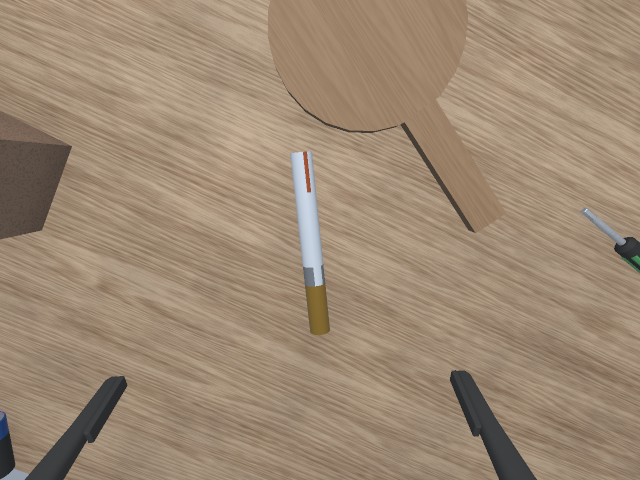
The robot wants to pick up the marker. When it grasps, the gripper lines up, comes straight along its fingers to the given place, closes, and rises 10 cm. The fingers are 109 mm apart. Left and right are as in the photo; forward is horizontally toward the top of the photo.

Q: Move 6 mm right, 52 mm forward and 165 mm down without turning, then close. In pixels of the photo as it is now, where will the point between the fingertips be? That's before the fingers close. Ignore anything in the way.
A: (314, 191)

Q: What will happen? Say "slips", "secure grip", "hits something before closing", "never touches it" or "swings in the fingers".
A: secure grip

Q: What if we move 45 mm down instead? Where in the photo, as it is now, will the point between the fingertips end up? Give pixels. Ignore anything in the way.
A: (296, 321)

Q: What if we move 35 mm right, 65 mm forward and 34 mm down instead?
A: (382, 178)

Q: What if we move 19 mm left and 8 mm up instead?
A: (223, 392)

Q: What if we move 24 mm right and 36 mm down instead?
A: (350, 330)

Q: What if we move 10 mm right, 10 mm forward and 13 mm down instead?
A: (318, 331)

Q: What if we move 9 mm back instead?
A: (288, 399)

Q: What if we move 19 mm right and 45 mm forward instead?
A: (346, 245)

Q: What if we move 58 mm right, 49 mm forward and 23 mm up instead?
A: (511, 251)
